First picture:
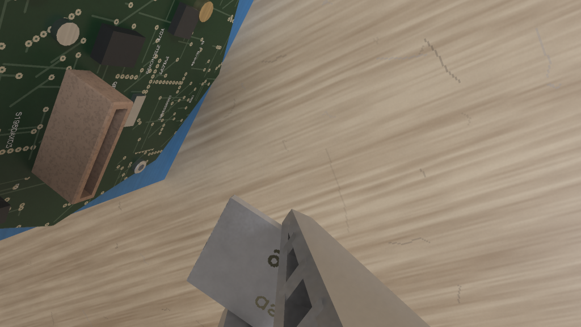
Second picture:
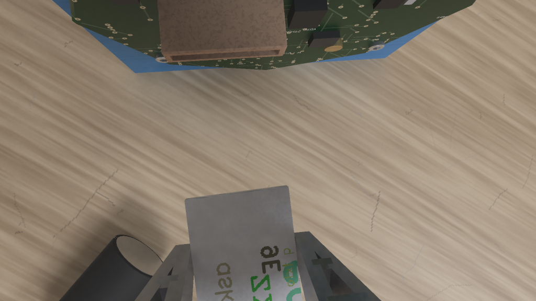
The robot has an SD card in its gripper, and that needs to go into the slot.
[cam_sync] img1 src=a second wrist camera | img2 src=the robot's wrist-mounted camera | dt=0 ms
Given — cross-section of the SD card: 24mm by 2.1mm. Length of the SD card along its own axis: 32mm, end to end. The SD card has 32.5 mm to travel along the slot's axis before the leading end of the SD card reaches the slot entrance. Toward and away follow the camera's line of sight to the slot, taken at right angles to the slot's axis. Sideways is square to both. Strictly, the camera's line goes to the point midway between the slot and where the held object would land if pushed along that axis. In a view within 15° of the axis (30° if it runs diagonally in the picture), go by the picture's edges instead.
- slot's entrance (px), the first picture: (103, 155)
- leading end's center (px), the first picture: (209, 238)
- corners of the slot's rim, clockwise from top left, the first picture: (116, 109), (127, 108), (91, 195), (79, 199)
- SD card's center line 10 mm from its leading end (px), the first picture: (246, 264)
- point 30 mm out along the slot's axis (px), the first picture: (202, 231)
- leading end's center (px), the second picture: (237, 192)
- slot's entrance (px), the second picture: (225, 55)
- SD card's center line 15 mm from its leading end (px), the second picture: (244, 255)
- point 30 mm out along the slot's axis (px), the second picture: (236, 181)
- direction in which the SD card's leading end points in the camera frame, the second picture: [-0.12, -0.99, -0.03]
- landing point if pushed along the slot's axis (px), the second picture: (225, 54)
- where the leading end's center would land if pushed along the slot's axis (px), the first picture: (100, 155)
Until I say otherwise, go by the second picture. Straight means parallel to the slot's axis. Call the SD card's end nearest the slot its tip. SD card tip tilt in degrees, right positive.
-2
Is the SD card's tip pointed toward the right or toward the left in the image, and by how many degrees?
Toward the left, 2°
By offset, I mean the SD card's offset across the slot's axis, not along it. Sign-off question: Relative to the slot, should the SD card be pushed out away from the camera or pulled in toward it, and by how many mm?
Out away from the camera, 1 mm
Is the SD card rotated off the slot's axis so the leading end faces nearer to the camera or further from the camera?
nearer
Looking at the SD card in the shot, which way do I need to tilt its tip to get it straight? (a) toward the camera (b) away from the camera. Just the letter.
b
